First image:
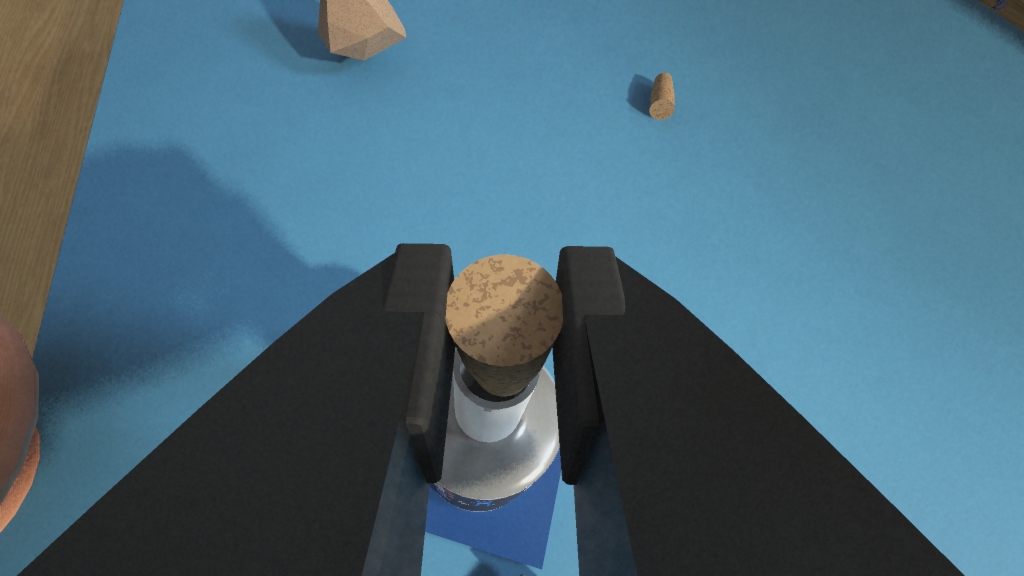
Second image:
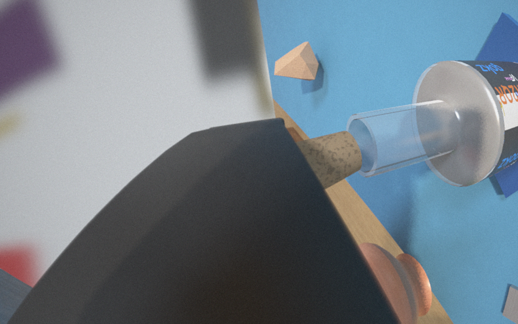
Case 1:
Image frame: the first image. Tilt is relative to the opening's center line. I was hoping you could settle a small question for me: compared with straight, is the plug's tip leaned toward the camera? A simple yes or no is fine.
No
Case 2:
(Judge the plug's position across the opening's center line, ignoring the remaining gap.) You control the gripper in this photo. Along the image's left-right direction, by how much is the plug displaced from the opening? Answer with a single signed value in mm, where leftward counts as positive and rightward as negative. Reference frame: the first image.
-1.5 mm
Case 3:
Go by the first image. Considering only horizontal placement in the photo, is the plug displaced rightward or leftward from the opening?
It's displaced rightward.
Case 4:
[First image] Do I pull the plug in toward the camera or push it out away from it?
Push it out away from the camera, 1.9 mm.
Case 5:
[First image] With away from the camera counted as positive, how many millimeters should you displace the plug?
1.9 mm
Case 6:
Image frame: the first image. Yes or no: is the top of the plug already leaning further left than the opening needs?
yes
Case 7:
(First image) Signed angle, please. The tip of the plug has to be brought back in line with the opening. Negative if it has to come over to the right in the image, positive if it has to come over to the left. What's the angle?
3°
